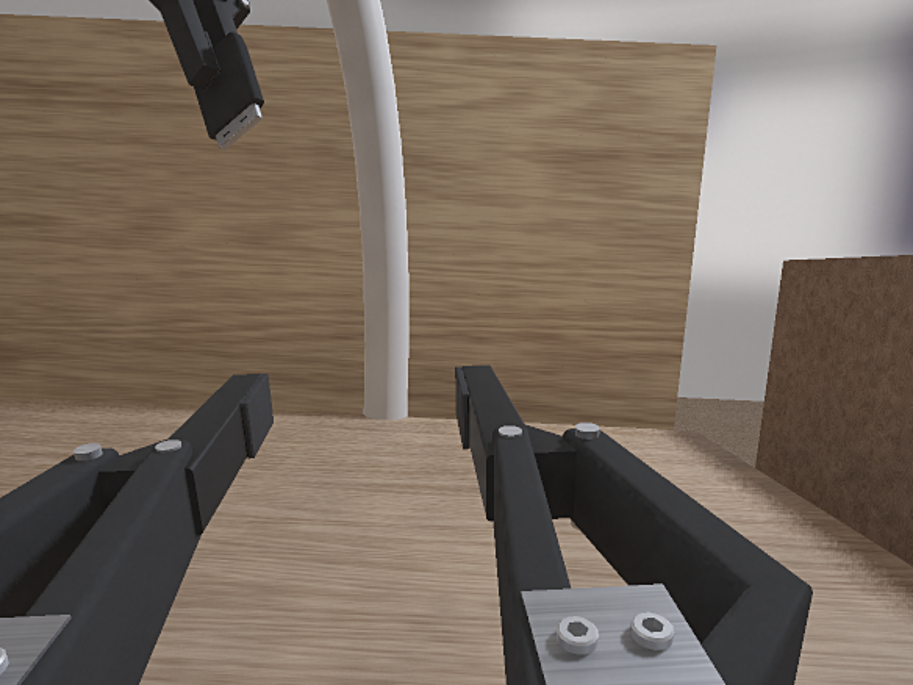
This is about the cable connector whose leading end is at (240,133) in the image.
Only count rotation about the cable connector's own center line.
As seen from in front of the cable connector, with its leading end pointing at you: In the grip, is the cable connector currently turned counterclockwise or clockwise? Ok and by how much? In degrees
Clockwise, 5 degrees
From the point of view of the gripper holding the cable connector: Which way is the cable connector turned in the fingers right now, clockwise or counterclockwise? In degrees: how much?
Counterclockwise, 5 degrees
